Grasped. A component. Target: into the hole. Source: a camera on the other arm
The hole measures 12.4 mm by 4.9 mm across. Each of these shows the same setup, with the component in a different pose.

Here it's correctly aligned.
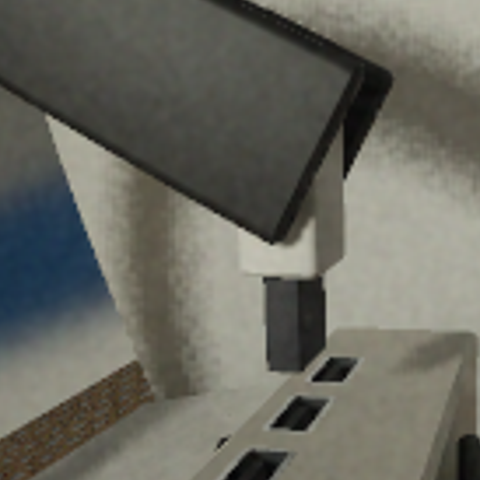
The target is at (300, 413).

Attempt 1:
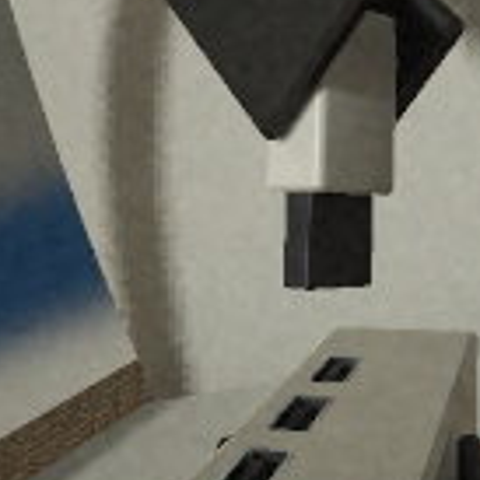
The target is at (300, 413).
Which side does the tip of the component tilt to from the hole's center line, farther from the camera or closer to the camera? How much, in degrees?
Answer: closer, 6.9 deg

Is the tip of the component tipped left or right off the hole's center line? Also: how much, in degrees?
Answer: left, 2.8 deg

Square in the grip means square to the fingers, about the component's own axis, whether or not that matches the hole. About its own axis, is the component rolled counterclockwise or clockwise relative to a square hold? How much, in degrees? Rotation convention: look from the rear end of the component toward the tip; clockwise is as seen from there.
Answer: clockwise, 0.9 deg

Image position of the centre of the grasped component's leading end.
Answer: (328, 286)

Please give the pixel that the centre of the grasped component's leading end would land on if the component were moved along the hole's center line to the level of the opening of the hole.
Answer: (332, 406)

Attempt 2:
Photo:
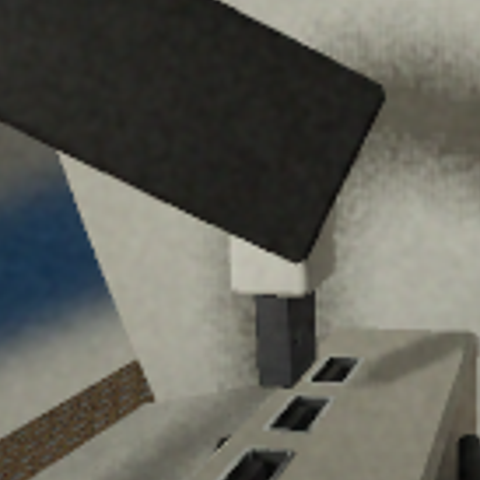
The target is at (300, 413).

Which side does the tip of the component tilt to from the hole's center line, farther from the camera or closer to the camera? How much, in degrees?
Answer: closer, 0.1 deg

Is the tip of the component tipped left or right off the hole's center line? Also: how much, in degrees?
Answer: right, 0.3 deg

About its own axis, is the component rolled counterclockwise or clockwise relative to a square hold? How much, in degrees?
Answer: clockwise, 23.0 deg

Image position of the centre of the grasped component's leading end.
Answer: (289, 373)

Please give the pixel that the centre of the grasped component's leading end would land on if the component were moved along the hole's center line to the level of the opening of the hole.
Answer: (291, 409)

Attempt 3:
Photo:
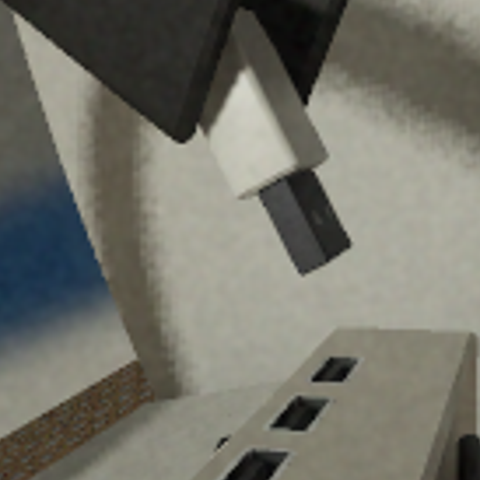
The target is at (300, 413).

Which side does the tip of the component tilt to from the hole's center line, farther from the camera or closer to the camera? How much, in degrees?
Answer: closer, 8.2 deg

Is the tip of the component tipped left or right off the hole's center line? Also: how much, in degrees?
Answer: right, 26.2 deg

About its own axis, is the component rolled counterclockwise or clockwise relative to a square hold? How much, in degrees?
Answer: counterclockwise, 19.9 deg

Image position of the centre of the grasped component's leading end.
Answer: (328, 261)

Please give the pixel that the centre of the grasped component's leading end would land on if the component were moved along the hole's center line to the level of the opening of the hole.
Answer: (332, 399)

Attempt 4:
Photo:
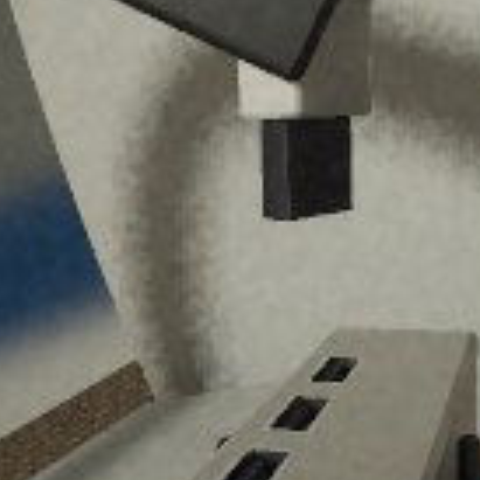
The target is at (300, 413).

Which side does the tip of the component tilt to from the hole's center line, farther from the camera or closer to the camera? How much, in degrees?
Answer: farther, 0.4 deg

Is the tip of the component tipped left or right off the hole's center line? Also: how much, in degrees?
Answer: right, 0.6 deg

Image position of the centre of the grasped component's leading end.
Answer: (309, 214)

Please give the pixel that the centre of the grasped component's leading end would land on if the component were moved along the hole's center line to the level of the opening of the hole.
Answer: (315, 413)

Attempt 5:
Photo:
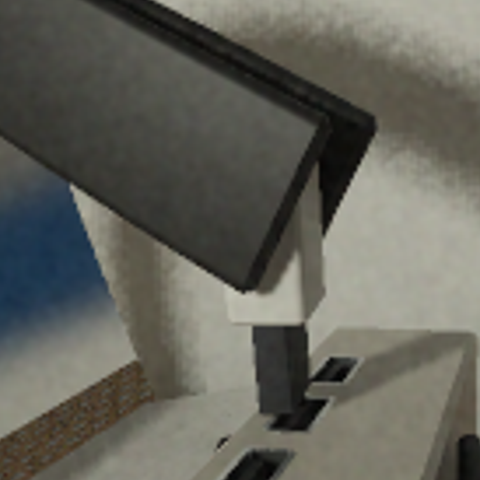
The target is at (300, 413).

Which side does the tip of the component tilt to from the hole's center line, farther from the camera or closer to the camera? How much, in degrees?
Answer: farther, 1.2 deg

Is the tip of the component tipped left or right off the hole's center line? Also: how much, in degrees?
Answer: right, 1.9 deg

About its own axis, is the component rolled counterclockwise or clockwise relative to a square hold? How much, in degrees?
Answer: counterclockwise, 9.1 deg

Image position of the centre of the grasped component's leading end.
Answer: (286, 398)

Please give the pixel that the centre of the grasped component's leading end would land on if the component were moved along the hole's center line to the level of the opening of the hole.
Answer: (287, 408)

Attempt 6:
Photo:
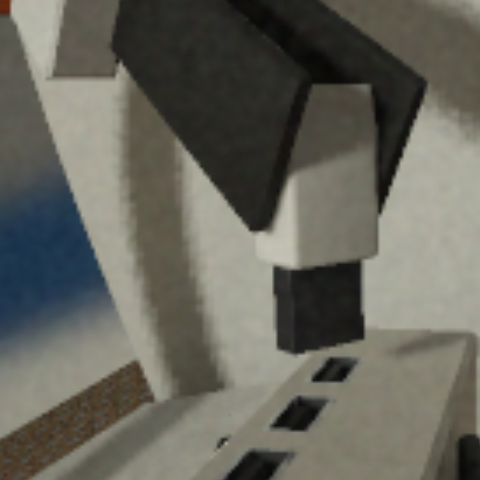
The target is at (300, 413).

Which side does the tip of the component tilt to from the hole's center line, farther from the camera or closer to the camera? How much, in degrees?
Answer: closer, 0.5 deg

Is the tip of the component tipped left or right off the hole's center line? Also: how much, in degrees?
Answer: right, 0.6 deg

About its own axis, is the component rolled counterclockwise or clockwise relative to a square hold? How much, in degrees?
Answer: 0.0 deg

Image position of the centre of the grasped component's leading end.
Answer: (321, 344)

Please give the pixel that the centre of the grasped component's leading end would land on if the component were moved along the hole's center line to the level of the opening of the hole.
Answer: (322, 390)

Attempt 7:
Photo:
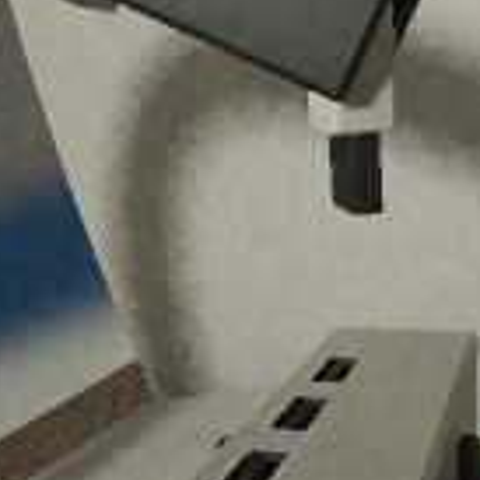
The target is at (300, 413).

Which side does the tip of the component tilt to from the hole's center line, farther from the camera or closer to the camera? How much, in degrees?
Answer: farther, 3.4 deg

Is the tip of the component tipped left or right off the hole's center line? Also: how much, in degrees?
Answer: right, 2.7 deg

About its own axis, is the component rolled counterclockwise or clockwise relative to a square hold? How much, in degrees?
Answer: counterclockwise, 30.1 deg

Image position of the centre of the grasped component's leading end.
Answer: (357, 209)

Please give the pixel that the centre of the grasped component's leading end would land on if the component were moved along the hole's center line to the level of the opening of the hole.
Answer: (360, 359)
